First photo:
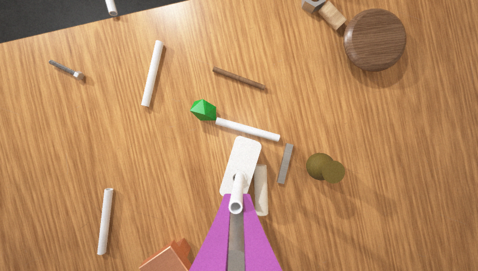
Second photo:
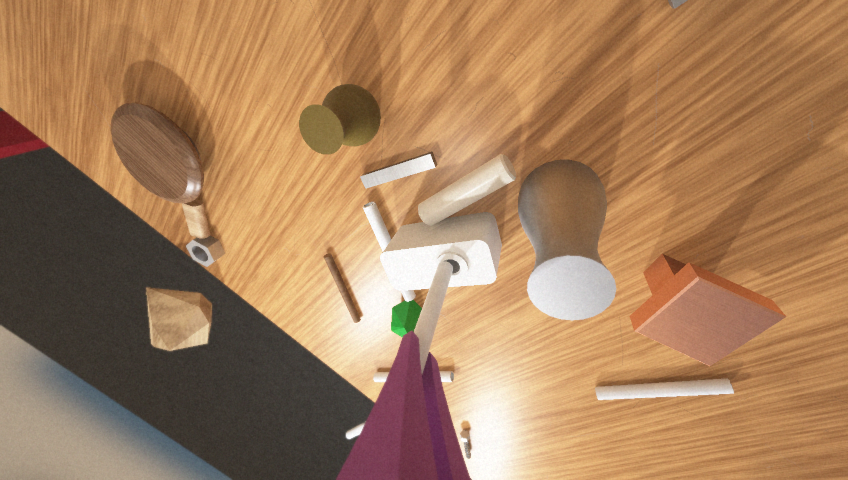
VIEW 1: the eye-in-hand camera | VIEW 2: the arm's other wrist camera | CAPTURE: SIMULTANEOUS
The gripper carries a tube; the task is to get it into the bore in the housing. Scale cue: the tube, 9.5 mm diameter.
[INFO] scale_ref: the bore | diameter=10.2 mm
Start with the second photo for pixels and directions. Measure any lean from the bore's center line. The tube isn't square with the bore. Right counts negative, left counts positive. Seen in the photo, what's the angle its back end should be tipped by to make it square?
2°

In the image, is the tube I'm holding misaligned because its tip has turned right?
No

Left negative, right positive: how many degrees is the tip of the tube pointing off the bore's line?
-2°

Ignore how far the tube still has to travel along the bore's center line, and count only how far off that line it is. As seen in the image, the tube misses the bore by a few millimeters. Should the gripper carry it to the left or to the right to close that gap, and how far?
To the right, 3 mm
